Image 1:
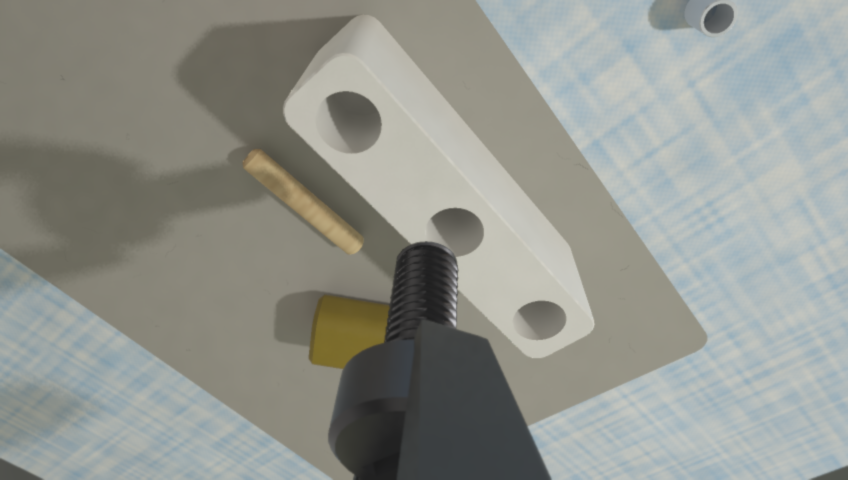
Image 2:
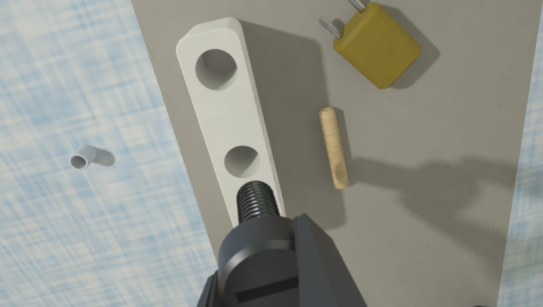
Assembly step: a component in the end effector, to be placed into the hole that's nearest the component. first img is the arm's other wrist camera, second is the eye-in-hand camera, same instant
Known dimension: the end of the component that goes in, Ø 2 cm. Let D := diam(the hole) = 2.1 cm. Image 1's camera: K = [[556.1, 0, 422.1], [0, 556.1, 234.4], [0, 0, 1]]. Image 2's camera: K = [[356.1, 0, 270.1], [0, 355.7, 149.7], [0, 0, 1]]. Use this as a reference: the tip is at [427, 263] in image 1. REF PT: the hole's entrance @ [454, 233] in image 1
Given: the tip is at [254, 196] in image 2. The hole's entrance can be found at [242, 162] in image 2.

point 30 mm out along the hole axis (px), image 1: [456, 286]
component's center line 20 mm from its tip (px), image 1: [423, 309]
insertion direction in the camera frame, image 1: [0.03, -0.55, 0.83]
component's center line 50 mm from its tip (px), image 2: [267, 260]
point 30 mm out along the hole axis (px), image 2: [242, 190]
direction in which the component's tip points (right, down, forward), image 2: [-0.14, -0.38, 0.92]
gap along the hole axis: 23.7 mm
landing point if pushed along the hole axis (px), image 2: [253, 173]
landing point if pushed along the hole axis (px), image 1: [429, 223]
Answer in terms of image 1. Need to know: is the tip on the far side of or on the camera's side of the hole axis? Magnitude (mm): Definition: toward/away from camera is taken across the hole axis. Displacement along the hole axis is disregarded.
camera's side, 4.0 mm
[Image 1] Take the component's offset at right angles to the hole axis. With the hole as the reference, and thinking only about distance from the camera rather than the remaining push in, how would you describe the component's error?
Closer to the camera than the target
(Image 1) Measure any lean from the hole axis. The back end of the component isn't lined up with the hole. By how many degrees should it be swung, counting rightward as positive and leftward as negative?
+2°
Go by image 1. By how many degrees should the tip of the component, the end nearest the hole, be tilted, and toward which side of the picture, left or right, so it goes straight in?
2° to the left
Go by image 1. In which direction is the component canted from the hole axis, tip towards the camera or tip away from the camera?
towards
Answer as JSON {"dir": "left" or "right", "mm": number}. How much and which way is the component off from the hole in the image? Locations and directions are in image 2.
{"dir": "right", "mm": 6.2}
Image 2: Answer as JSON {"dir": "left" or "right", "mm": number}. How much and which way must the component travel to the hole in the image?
{"dir": "left", "mm": 6.2}
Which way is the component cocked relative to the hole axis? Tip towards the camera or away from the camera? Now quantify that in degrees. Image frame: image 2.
away, 4 degrees
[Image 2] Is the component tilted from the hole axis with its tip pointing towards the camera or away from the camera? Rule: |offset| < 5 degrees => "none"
none
